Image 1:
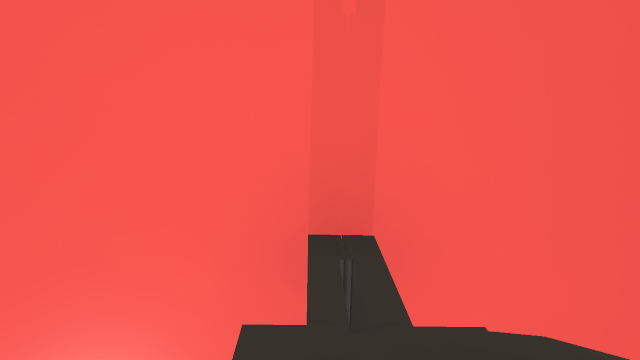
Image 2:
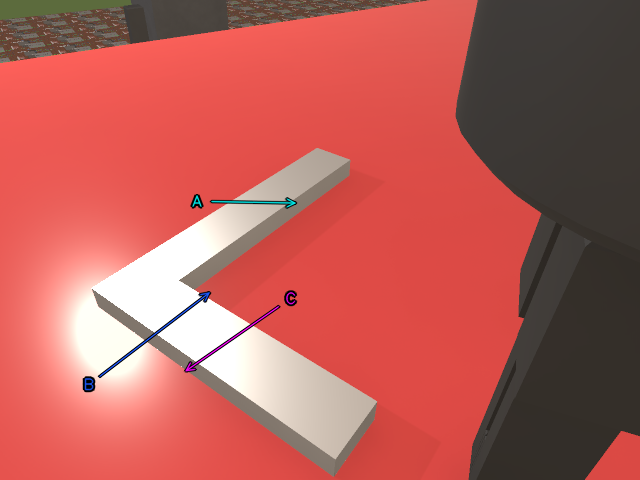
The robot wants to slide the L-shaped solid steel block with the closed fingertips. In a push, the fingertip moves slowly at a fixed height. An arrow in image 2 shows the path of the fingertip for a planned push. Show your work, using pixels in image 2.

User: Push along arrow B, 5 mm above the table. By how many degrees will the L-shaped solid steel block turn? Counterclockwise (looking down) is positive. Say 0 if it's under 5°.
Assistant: Center of mass: (245, 264)
Path: (99, 376) to (208, 293)
The line of the push goes through the center of mass.
That leaves almost no lever to turn it.
Answer: 0
